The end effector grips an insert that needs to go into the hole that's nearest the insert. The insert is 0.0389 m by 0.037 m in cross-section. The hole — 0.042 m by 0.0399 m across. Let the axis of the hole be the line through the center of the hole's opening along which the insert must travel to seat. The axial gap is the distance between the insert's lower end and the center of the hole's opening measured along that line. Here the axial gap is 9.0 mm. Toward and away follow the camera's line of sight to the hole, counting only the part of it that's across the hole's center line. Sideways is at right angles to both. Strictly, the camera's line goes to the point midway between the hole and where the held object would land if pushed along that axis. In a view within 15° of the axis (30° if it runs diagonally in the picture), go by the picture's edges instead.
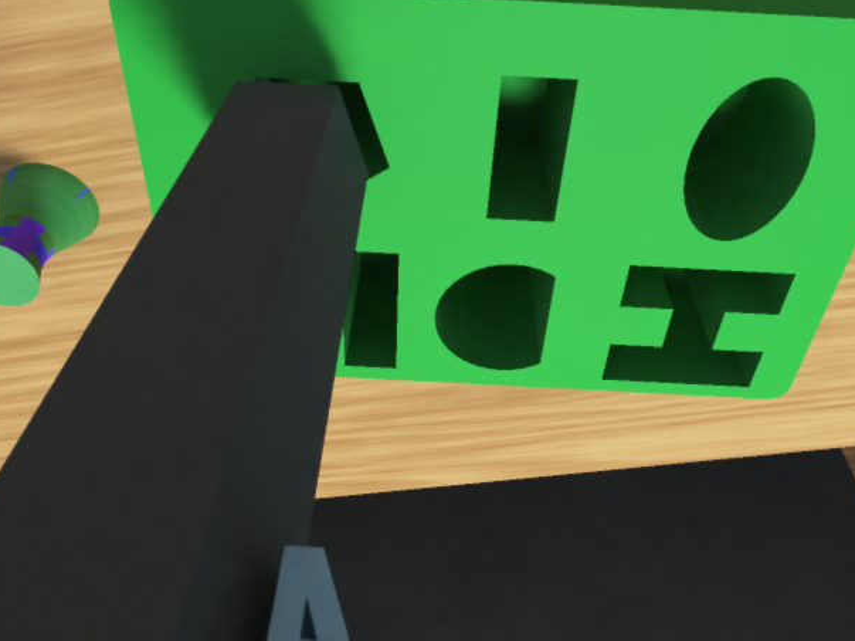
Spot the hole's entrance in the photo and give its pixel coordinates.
(310, 141)
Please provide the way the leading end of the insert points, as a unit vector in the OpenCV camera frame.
[0.00, -0.51, 0.86]
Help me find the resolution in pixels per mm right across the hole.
3.9
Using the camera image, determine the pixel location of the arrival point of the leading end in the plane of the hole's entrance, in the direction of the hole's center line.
(297, 126)
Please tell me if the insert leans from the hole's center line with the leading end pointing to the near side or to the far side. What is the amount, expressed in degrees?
5° to the far side
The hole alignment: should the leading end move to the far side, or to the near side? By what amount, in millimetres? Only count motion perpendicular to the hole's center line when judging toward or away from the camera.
3 mm to the far side
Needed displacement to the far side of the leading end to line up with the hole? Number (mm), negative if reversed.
3
